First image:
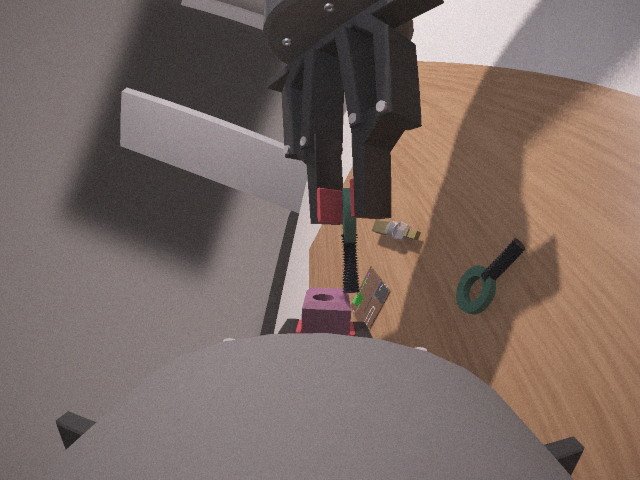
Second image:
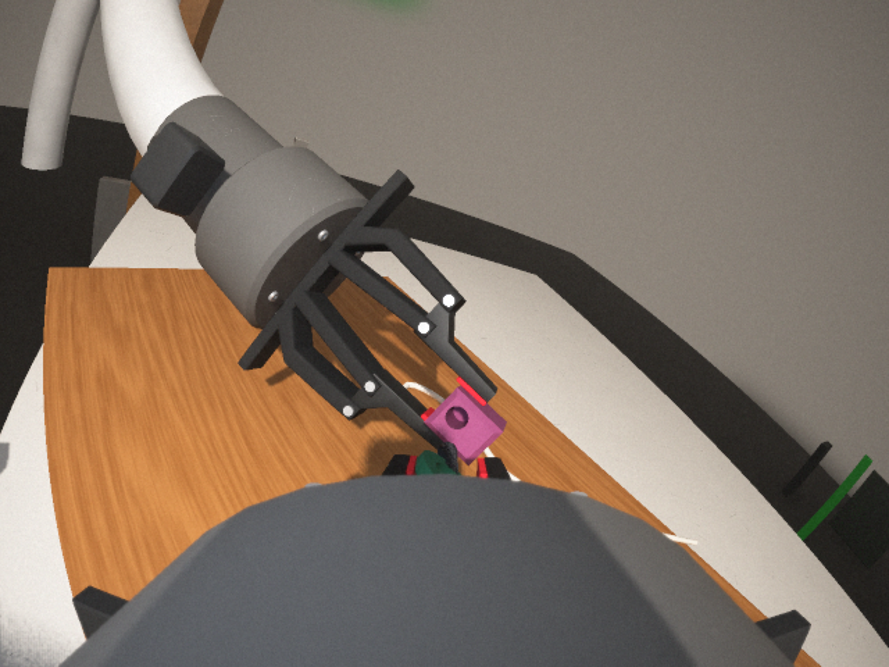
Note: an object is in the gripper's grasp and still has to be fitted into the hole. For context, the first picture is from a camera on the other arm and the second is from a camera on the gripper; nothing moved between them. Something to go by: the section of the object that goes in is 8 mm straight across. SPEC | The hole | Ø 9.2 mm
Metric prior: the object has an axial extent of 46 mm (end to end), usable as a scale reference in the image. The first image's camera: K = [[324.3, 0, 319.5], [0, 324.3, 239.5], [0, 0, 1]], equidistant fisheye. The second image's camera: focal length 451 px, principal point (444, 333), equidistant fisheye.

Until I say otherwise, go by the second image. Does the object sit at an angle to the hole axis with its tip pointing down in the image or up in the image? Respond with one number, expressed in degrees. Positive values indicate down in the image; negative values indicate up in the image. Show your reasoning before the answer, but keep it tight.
Tip at (447, 451)
20 mm back along its center line: (446, 468)
If it were straight, that would be at (436, 464)
The difference has a component of 3.8 px down in the image
At about 2.72 px/mm, that's 3.8 / 2.72 = 1.4 mm
Its back end leans asin(1.4 / 20) = 4° that way, so its tip points up in the image
So: -4
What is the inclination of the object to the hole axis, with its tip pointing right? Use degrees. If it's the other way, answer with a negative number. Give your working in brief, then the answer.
Tip at (447, 451)
20 mm back along its center line: (446, 468)
If it were straight, that would be at (436, 464)
The difference has a component of 10.4 px right
At about 2.81 px/mm, that's 10.4 / 2.81 = 3.7 mm
Its back end leans asin(3.7 / 20) = 11° that way, so its tip points left
So: -11
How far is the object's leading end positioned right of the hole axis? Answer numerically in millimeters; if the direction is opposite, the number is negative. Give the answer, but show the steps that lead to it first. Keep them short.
Tip at (447, 451), hole at (456, 417)
Gap along the axis ≈ 0.9 mm
Pushed straight in, it lands at (447, 450)
Its miss has a component of 8.9 px left
Scale that way ≈ 2.52 px/mm
Offset = 8.9 / 2.52 = 3.5 mm
So: -3.5
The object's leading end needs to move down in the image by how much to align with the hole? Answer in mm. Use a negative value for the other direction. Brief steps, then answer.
Tip at (447, 451), hole at (456, 417)
Gap along the axis ≈ 0.9 mm
Pushed straight in, it lands at (447, 450)
Its miss has a component of 33.1 px down in the image
Scale that way ≈ 2.49 px/mm
Offset = 33.1 / 2.49 = 13.3 mm
So: -13.3
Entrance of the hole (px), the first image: (323, 297)
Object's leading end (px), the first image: (351, 292)
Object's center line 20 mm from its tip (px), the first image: (349, 246)
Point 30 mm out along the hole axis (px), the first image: (326, 226)
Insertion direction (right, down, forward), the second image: [0.20, 0.02, 0.98]
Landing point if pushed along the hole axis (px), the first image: (351, 293)
